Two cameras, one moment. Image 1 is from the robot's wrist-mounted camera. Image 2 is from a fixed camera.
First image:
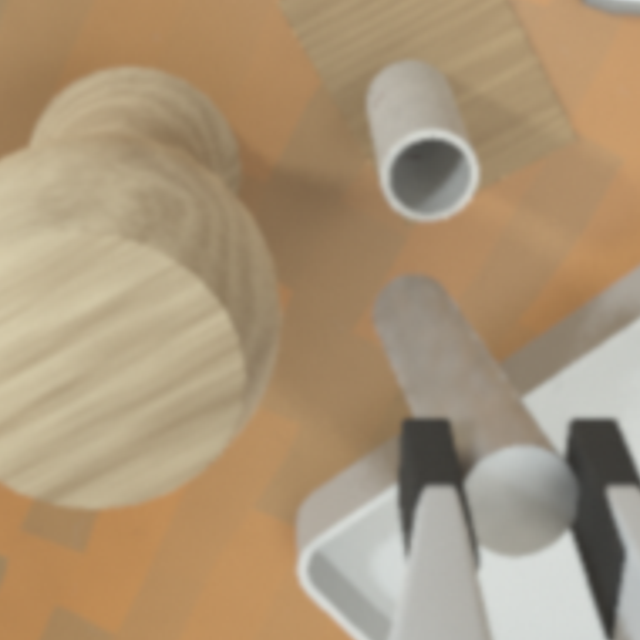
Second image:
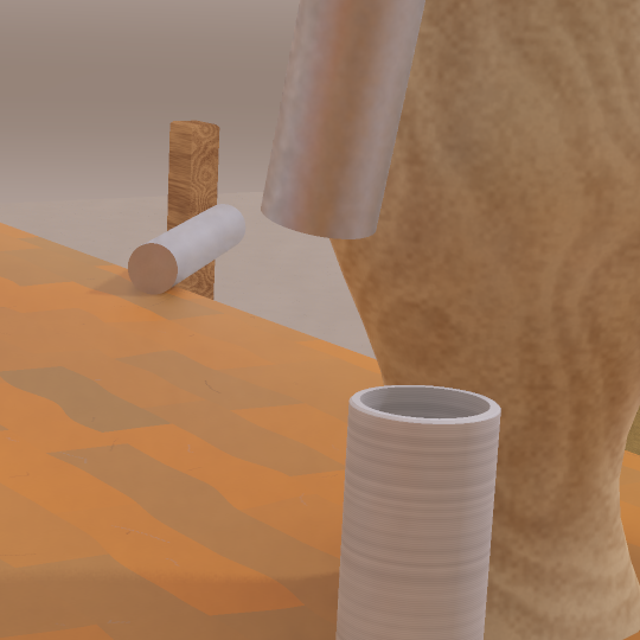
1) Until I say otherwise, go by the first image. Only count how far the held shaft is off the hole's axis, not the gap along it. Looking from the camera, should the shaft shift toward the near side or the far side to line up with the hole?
Near side
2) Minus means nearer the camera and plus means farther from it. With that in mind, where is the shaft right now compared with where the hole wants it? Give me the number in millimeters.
+20.4 mm
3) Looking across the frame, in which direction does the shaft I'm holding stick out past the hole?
To the left.
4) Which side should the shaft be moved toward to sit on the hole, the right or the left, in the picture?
right
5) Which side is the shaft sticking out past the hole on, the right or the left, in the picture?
left
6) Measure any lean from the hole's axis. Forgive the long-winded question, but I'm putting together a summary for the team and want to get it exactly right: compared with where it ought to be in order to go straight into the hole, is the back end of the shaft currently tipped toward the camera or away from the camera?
Toward
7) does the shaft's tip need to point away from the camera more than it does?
no
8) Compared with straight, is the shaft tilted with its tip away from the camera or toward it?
It's tilted with its tip away from the camera.
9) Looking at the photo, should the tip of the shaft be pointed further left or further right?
It should be pointed further right.
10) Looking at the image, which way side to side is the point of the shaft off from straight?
Left
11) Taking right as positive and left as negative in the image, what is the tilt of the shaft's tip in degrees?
-5.9°
